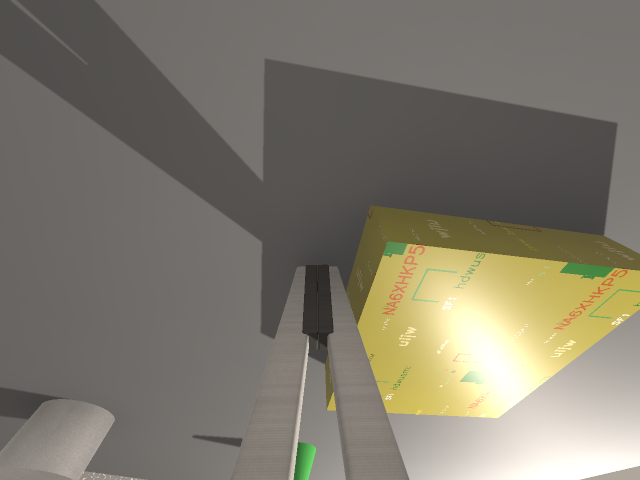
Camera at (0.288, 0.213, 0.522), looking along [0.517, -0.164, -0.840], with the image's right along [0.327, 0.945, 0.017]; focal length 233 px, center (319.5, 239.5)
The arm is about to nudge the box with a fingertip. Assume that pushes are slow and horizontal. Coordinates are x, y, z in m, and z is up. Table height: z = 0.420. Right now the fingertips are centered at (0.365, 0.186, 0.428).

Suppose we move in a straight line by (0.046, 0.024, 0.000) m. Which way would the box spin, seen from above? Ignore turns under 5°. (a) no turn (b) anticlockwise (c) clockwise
b

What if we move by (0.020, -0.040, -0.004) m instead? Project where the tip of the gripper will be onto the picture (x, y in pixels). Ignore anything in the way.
(266, 308)

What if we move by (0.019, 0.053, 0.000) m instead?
(422, 272)
